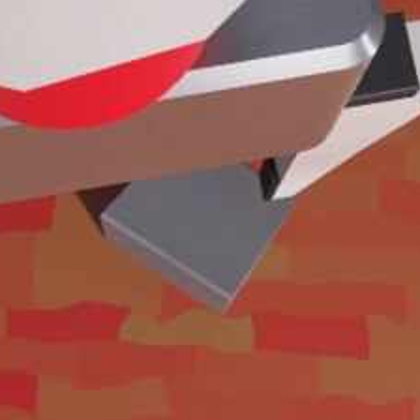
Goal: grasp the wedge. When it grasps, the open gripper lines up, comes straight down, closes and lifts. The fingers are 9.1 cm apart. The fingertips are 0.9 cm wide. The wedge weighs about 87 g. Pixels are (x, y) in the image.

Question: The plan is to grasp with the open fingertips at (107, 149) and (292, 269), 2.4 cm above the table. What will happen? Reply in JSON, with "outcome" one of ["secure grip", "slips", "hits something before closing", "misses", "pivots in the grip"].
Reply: {"outcome": "secure grip"}
